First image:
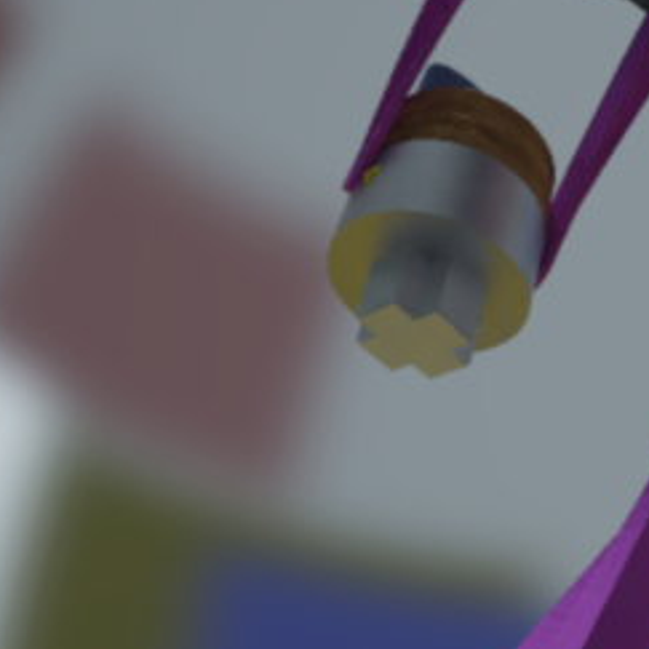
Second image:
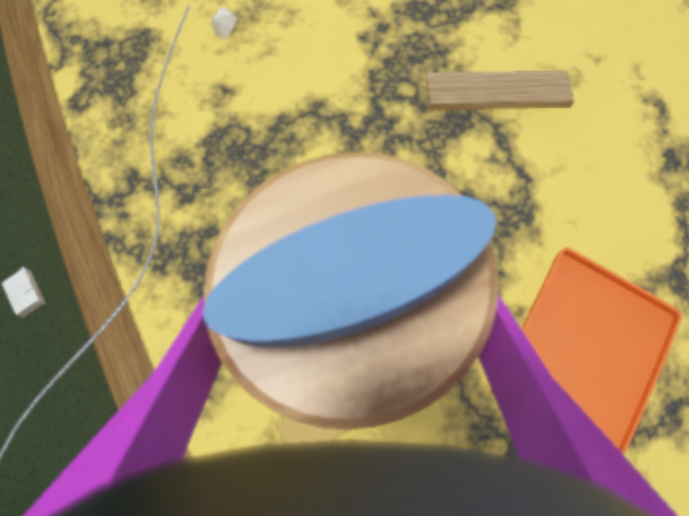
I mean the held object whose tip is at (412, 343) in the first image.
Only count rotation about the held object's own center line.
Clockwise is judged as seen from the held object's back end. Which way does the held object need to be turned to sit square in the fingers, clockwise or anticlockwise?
clockwise

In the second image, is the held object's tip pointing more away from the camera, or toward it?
away

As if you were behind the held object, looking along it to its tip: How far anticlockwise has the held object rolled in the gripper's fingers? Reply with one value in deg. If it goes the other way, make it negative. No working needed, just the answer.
20
